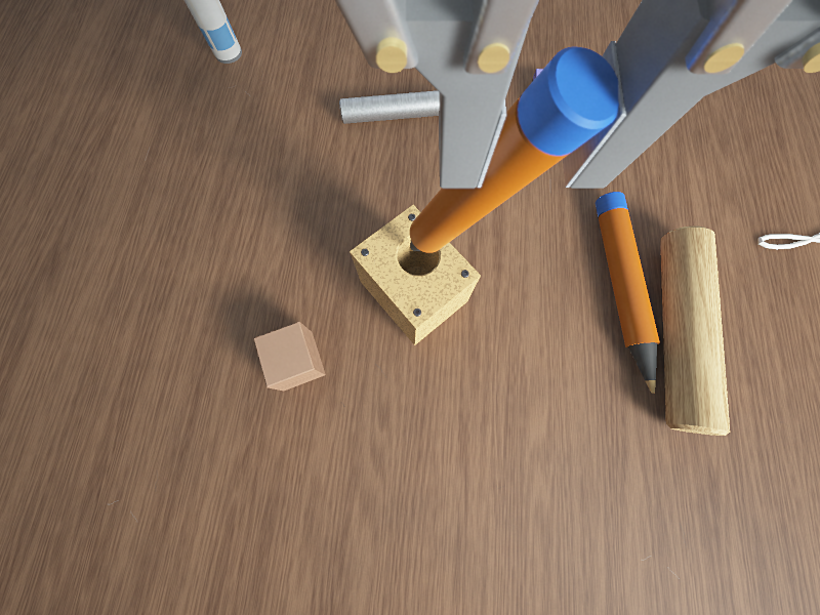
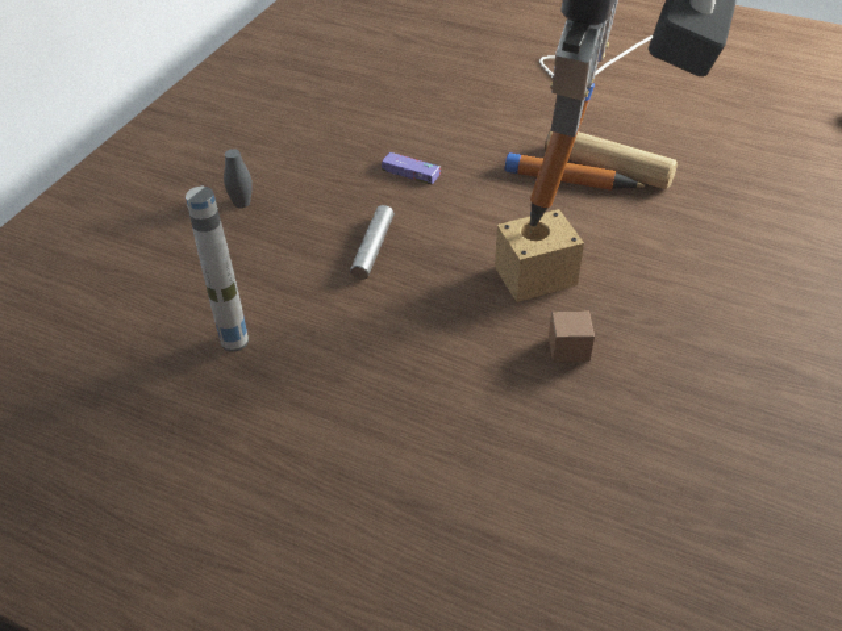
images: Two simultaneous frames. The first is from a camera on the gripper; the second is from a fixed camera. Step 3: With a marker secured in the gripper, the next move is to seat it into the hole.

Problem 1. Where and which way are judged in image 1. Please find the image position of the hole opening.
x=418, y=255

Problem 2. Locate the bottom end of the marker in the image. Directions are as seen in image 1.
x=411, y=249

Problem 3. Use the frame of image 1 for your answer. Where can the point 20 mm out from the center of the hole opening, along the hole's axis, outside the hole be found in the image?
x=419, y=236

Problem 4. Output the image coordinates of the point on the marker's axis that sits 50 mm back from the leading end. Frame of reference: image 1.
x=448, y=214

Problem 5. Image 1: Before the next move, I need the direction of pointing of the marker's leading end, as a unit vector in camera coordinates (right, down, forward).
[-0.28, 0.11, 0.95]

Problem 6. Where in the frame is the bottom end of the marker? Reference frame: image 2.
x=530, y=232

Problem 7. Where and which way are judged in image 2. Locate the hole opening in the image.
x=534, y=230

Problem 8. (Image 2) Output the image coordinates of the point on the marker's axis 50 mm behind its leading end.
x=550, y=172

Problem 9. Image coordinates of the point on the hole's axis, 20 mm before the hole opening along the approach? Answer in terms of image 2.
x=536, y=210

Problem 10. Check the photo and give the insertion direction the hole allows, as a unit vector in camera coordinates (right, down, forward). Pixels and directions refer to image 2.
[0.02, 0.71, 0.71]

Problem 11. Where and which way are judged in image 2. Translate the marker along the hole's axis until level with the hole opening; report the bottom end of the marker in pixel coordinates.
x=530, y=233

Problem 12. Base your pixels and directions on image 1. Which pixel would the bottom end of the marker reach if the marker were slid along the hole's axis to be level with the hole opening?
x=411, y=250

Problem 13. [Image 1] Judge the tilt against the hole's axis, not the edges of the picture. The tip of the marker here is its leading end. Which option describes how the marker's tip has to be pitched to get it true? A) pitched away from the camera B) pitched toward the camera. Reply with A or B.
B

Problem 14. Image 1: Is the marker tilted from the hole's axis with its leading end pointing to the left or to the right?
left

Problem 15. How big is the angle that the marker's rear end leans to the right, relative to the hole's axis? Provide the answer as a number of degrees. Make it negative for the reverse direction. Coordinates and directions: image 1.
16

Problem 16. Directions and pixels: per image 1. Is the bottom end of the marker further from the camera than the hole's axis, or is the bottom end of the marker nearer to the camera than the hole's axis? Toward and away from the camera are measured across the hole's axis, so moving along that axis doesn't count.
further

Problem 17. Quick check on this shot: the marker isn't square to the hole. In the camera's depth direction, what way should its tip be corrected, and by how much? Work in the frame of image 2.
Away from the camera, 14°

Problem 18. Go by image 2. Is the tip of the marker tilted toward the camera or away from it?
toward

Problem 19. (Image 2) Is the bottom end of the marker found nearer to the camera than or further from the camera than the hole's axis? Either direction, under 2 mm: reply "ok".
nearer

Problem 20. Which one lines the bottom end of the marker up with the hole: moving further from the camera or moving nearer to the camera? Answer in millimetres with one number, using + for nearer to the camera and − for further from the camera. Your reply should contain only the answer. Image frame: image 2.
-2.9
